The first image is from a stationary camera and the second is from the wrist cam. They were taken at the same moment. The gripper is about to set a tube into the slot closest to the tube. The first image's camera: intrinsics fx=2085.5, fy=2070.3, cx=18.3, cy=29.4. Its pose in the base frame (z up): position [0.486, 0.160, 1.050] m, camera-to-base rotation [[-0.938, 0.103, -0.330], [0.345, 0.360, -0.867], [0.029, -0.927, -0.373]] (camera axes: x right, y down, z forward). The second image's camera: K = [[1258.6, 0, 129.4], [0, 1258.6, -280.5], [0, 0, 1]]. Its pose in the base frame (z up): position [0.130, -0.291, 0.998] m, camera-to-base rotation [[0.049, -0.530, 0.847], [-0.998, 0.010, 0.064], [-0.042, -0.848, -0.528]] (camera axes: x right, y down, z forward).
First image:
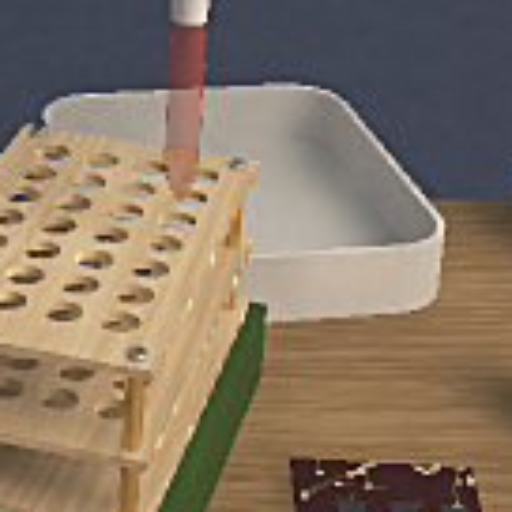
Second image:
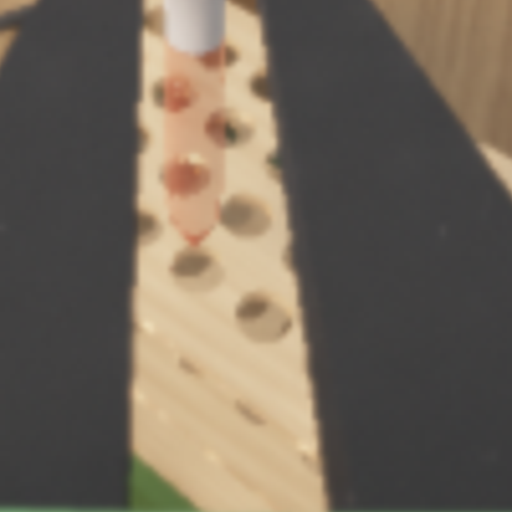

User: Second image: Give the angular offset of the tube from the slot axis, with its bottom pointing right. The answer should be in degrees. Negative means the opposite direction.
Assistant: -1

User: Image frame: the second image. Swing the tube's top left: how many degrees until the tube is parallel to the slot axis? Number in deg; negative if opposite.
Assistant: 1

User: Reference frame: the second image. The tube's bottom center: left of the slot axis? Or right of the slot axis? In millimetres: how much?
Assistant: Left, 0.6 mm

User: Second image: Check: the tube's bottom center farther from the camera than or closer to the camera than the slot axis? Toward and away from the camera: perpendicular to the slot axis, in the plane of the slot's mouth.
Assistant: Closer

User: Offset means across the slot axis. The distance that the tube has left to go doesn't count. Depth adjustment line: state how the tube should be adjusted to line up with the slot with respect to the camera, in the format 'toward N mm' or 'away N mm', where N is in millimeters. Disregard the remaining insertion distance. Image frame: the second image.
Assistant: away 3.5 mm

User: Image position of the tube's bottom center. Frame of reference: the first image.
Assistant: [179, 199]

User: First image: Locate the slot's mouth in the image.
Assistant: [163, 243]

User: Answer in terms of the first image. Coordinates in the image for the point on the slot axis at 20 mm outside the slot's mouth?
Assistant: [167, 176]

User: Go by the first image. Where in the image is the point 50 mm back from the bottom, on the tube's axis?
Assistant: [188, 24]

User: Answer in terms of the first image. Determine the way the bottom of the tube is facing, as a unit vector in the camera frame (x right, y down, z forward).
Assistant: [-0.02, 0.93, 0.36]

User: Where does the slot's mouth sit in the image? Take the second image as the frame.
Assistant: [198, 269]

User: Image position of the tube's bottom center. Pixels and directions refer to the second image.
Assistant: [194, 241]

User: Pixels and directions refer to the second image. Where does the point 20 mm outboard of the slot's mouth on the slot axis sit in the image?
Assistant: [196, 198]

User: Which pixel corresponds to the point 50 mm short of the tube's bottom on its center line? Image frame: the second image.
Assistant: [195, 38]

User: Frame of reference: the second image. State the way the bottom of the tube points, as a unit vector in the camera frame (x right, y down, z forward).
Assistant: [0.02, 0.85, 0.53]

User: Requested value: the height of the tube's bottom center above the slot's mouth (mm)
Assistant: 13.0 mm

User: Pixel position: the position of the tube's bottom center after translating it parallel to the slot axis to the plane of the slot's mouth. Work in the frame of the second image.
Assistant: [195, 286]

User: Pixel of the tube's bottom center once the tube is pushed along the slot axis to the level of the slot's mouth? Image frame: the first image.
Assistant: [176, 242]

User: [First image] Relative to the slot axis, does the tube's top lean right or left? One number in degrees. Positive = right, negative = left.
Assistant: 0
